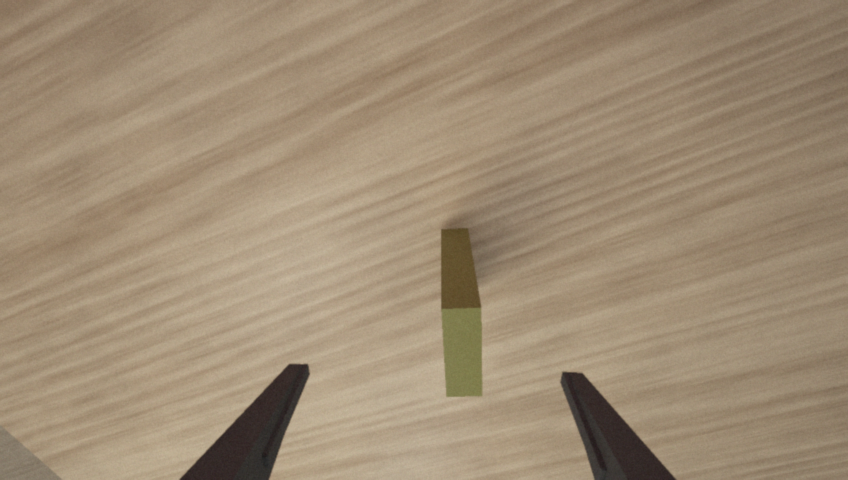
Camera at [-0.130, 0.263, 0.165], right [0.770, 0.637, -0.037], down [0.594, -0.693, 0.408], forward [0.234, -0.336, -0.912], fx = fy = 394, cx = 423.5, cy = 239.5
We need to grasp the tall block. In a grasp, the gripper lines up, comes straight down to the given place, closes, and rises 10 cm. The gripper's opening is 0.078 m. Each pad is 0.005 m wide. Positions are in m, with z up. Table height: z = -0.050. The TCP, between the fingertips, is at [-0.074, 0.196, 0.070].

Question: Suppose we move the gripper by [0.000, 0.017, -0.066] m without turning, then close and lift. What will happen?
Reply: The fingers miss it, and close on air.

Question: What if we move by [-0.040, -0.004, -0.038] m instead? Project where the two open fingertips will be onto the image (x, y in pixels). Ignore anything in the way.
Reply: [244, 250] and [449, 254]

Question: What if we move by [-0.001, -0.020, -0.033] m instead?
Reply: [304, 339] and [497, 345]

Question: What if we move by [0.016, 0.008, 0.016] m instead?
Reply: [355, 421] and [640, 431]

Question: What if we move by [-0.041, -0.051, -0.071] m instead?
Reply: [227, 284] and [383, 288]

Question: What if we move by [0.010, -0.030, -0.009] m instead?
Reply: [297, 413] and [511, 420]

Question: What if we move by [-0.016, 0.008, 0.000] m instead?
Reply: [279, 325] and [544, 332]

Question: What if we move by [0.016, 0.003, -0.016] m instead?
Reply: [364, 356] and [585, 363]

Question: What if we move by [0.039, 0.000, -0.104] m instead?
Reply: [420, 275] and [556, 279]
